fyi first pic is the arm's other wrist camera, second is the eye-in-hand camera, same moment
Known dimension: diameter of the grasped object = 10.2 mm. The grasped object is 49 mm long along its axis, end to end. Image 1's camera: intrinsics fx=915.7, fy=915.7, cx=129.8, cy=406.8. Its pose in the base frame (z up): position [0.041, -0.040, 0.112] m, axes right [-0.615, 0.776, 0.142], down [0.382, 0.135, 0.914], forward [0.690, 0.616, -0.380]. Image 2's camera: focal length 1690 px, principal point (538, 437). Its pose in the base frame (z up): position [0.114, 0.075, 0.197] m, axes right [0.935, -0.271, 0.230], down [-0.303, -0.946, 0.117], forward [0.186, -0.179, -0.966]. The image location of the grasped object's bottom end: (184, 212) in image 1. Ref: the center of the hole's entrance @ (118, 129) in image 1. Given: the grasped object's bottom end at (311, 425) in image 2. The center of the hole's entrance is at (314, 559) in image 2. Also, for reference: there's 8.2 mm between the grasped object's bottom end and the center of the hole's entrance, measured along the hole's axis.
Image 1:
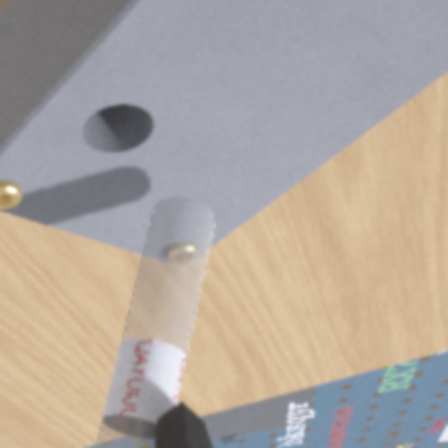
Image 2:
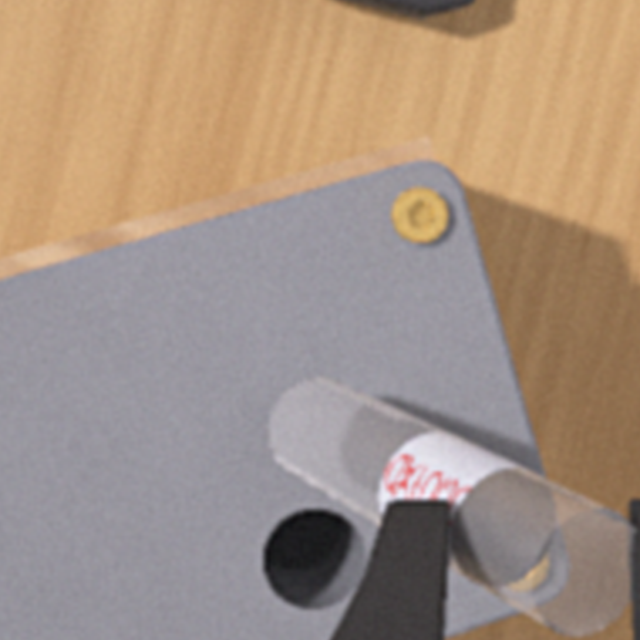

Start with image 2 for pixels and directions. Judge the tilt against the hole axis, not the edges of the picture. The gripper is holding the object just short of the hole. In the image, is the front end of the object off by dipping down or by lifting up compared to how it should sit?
up
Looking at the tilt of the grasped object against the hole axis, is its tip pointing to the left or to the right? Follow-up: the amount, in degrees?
20 deg left
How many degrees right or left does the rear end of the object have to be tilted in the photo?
20° left.
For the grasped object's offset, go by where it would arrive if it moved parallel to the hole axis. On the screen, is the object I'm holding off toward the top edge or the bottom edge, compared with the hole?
top
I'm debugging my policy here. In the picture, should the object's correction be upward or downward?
Downward
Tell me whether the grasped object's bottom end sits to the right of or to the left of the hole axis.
left
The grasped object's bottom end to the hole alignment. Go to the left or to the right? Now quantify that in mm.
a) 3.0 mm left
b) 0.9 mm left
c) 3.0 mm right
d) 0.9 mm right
d
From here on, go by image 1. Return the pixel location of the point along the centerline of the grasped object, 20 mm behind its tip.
(158, 325)
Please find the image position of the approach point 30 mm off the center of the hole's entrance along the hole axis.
(147, 302)
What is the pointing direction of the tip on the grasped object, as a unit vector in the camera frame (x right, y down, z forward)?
[0.22, -0.93, 0.30]
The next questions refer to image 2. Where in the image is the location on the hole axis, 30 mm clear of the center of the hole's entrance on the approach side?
(348, 622)
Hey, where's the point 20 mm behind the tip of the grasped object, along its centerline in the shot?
(407, 476)
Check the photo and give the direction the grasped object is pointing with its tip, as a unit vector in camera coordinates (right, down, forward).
[-0.54, -0.24, 0.81]
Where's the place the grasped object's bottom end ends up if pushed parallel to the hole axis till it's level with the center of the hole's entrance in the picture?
(303, 416)
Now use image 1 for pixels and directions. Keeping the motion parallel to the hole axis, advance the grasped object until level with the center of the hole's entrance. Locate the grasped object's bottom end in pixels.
(176, 170)
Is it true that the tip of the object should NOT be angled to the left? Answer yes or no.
no
